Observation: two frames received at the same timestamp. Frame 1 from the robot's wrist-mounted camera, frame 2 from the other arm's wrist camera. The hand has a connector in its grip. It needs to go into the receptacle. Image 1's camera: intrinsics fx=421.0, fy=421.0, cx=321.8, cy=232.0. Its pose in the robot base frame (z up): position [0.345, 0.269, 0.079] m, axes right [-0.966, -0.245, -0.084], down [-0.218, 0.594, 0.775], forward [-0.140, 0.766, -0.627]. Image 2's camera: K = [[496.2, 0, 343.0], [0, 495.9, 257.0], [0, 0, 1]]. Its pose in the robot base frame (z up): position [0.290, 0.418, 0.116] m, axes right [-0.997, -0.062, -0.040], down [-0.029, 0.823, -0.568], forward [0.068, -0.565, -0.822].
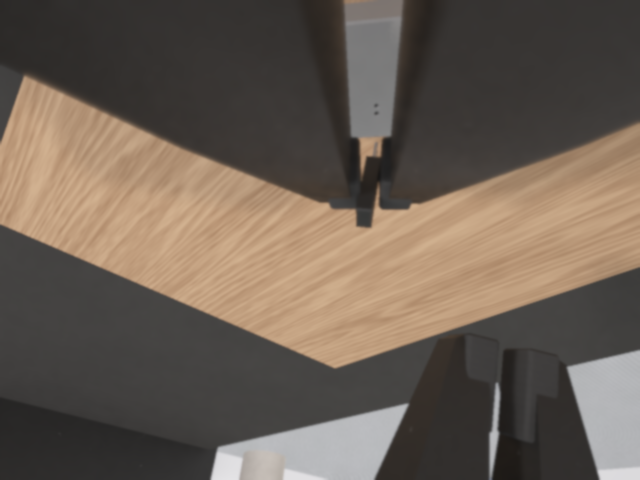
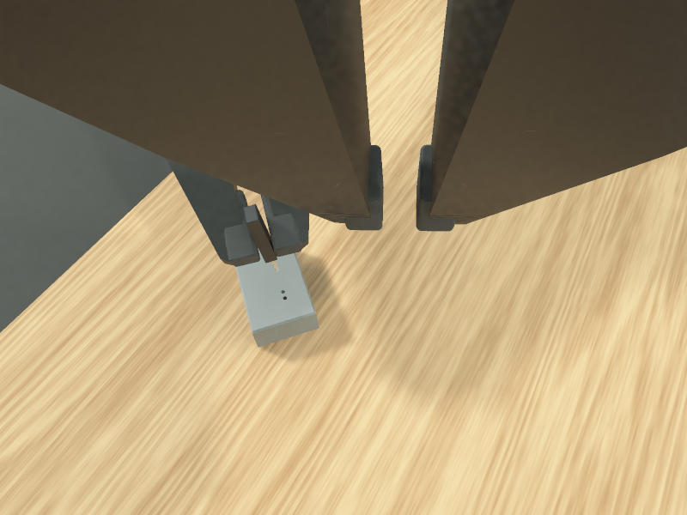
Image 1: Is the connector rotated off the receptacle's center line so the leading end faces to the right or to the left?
right
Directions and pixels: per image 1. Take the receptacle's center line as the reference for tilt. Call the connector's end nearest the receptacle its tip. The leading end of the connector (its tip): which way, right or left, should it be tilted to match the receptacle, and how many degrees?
Left, 6.2°
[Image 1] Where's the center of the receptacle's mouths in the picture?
(376, 109)
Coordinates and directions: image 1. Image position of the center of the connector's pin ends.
(376, 147)
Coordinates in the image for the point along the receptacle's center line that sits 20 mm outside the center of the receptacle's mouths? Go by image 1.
(376, 156)
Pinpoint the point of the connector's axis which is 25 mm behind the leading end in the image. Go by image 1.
(363, 217)
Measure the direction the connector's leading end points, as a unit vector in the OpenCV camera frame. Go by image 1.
[0.19, -0.75, 0.63]
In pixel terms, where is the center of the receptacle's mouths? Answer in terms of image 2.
(284, 294)
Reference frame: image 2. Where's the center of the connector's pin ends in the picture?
(276, 267)
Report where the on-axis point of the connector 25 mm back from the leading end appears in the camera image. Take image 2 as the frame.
(251, 215)
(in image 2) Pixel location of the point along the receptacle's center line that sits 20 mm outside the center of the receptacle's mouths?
(274, 260)
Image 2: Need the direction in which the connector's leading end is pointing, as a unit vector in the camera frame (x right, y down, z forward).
[0.15, 0.56, 0.81]
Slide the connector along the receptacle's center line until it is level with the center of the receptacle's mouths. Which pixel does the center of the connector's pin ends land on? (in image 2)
(284, 294)
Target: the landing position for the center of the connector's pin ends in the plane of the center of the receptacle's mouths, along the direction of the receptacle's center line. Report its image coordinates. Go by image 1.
(376, 109)
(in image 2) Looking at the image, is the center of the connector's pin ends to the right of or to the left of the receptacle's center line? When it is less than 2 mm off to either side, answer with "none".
none
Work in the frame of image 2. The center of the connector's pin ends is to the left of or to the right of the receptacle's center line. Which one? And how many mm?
0 mm
